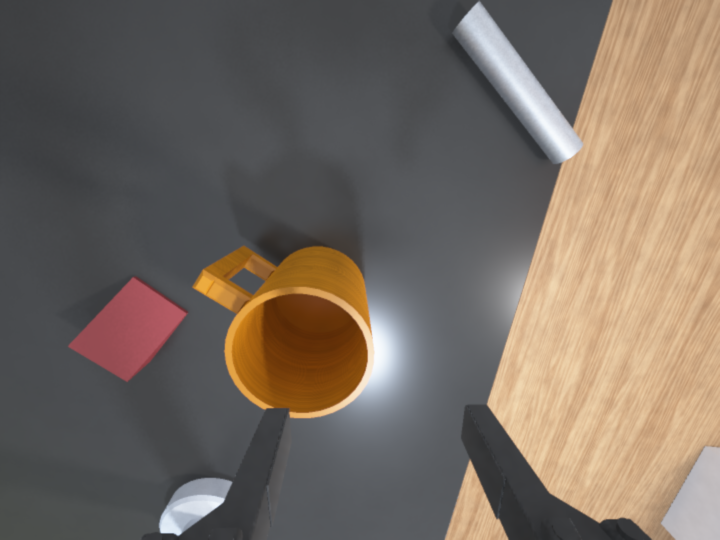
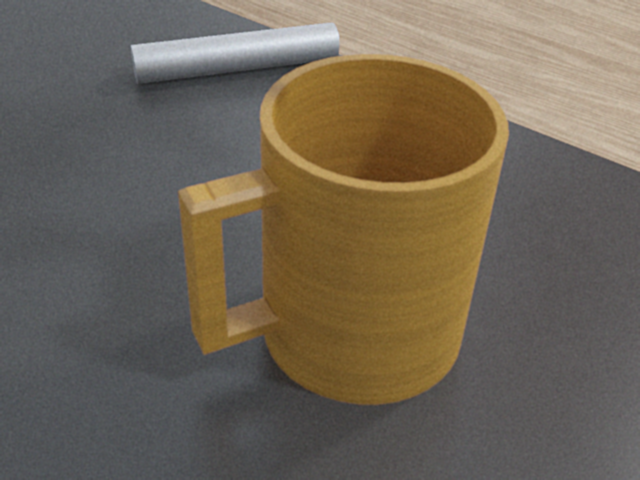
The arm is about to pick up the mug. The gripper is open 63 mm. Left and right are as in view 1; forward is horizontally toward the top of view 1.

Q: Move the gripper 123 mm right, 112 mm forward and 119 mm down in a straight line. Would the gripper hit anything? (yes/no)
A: no
